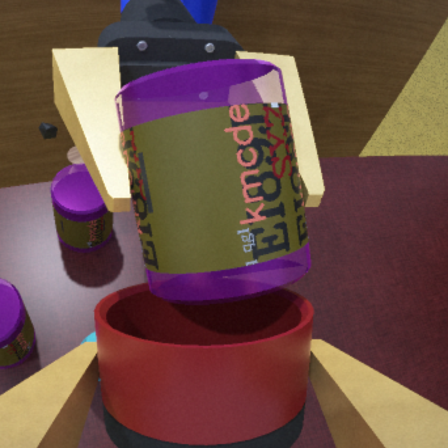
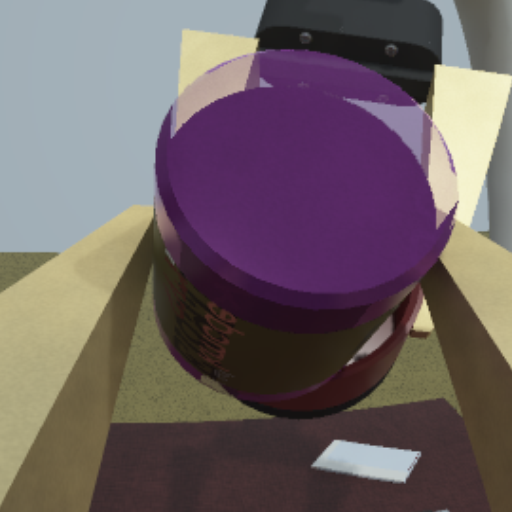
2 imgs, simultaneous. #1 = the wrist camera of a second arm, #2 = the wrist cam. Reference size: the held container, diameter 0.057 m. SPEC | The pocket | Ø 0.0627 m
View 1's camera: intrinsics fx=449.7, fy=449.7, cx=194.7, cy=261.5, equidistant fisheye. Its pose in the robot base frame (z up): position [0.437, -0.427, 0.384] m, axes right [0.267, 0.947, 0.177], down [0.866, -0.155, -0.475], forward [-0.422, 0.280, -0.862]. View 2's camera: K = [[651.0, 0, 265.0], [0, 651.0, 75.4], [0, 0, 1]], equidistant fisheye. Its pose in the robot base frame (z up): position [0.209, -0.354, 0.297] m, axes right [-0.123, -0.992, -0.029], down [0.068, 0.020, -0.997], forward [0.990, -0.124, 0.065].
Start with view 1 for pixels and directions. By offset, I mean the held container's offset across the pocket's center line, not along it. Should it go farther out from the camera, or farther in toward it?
Farther in toward the camera, 15.8 mm.

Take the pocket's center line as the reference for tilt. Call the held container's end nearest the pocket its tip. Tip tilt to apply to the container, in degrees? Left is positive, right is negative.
+9°

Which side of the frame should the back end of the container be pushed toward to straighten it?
Right

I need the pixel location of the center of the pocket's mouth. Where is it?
[203, 304]

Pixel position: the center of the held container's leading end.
[230, 278]

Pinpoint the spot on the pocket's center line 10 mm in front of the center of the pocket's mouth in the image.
[203, 274]

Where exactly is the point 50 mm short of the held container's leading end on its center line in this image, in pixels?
[207, 135]

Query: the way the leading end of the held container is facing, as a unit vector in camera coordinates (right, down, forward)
[0.17, 0.96, 0.21]

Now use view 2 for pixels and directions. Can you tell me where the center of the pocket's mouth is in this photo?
[305, 266]

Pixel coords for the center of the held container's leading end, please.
[259, 301]

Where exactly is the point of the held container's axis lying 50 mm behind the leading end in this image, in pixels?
[294, 210]

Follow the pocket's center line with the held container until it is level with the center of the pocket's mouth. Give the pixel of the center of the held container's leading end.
[260, 308]

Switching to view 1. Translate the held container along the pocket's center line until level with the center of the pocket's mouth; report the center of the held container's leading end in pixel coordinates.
[230, 290]

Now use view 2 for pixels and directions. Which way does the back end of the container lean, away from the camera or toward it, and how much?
Toward the camera, 2 degrees.

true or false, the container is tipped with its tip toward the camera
false

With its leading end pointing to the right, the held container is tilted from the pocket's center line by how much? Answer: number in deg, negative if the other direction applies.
-9
